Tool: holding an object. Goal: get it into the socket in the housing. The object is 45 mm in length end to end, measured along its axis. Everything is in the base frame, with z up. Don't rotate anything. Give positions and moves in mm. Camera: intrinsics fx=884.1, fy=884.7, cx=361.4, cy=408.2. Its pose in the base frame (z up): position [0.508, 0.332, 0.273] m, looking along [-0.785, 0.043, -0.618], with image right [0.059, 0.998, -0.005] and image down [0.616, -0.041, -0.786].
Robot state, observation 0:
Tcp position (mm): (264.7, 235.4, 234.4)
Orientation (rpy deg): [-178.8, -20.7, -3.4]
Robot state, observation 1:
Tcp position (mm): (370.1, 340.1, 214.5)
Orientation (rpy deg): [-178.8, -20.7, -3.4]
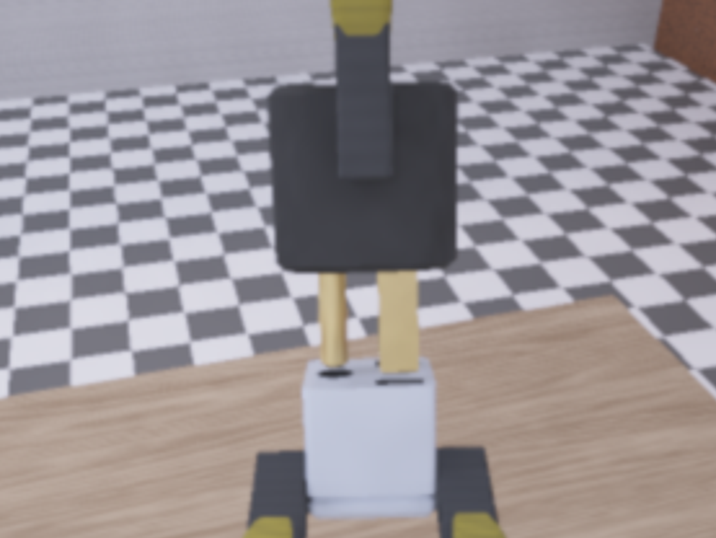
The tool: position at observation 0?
(264.7, 235.4, 234.4)
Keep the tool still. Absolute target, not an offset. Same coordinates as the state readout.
(370.1, 340.1, 214.5)
